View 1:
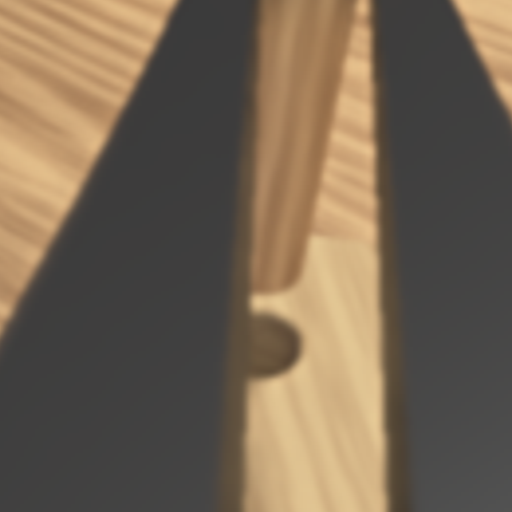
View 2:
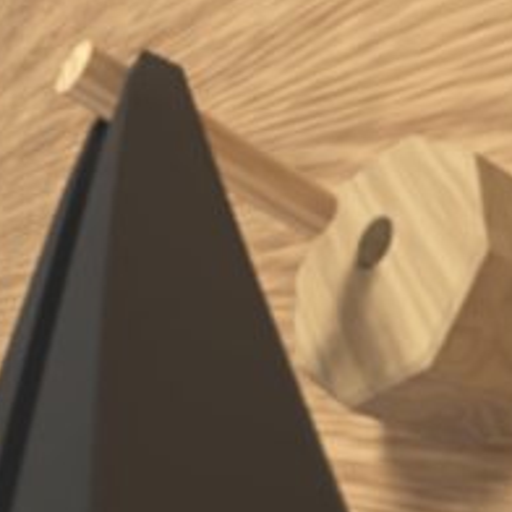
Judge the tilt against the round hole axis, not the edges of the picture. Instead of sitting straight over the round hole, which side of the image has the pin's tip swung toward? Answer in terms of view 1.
Left
